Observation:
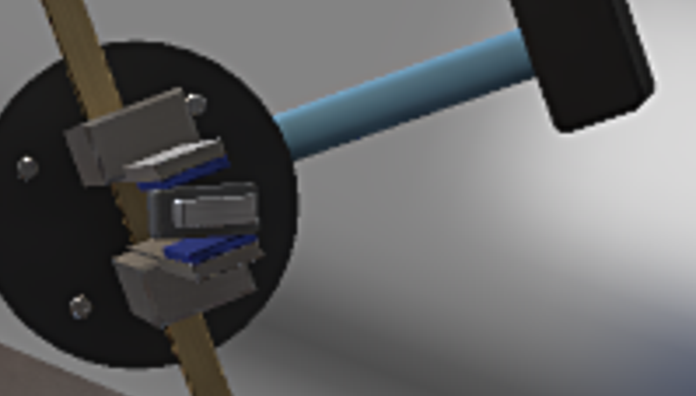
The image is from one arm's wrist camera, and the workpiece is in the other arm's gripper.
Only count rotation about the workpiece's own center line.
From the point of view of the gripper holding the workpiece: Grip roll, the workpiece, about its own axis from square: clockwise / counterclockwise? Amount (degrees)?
17° counterclockwise
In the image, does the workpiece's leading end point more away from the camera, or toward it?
Toward
